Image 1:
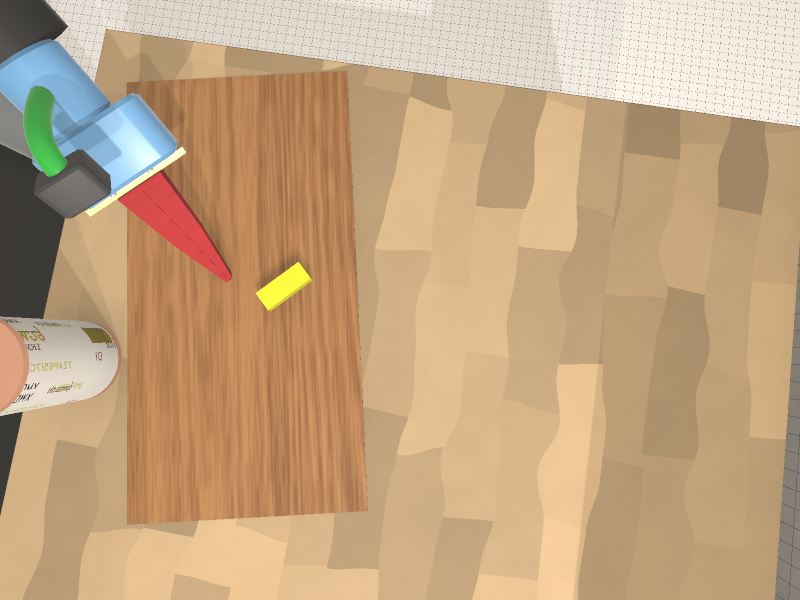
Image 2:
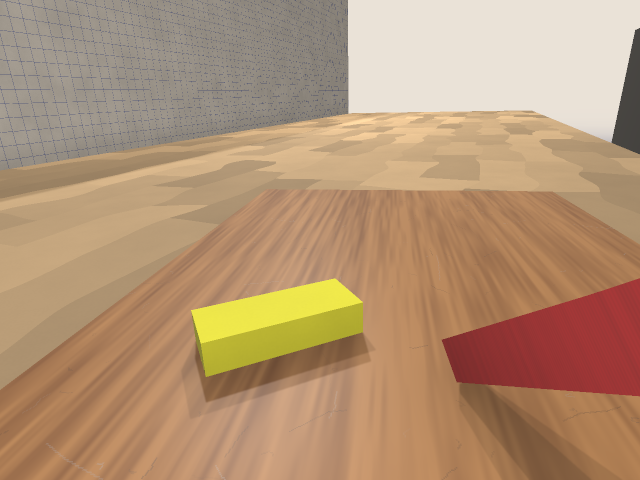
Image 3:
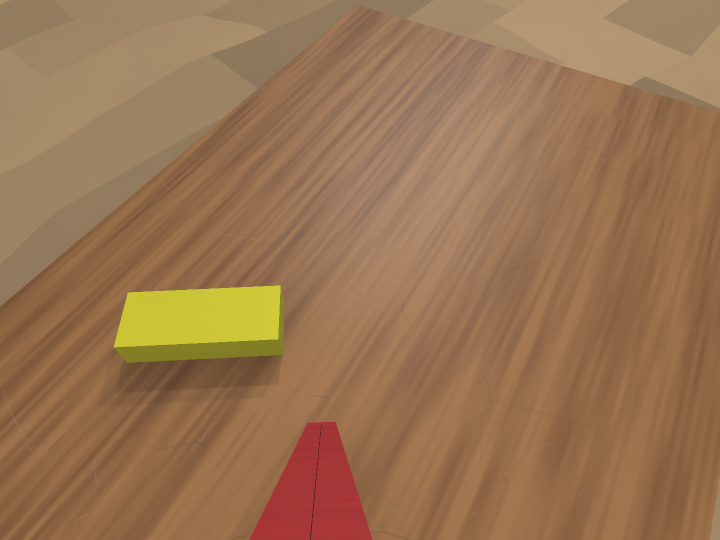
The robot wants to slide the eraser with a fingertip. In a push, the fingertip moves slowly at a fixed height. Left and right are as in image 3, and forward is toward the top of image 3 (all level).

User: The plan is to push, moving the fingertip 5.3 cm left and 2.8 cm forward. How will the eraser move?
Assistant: It slides, and turns clockwise by about 10° (seen from above).
